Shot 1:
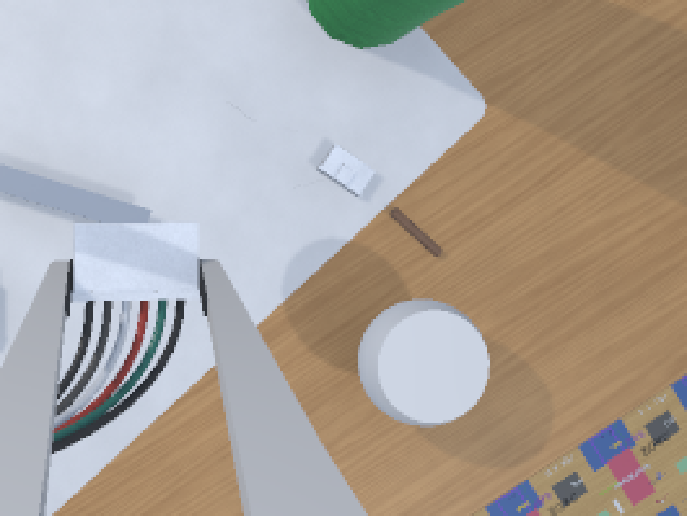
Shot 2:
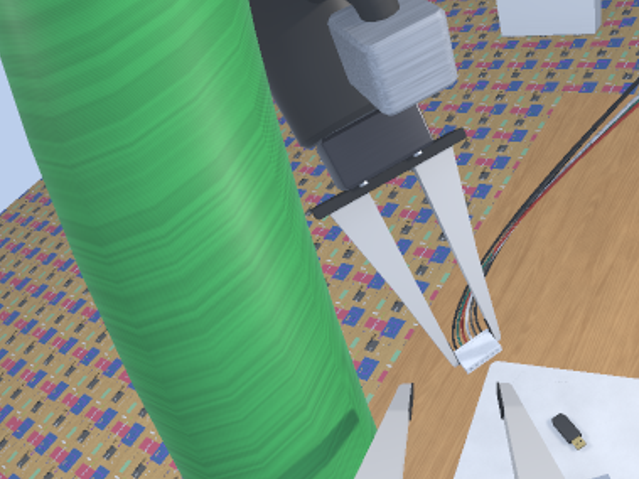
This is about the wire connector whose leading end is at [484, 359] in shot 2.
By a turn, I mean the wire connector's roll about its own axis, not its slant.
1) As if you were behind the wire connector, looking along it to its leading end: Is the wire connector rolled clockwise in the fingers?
Yes
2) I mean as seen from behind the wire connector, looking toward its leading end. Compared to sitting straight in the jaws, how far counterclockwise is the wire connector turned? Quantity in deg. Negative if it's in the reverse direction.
-6.0
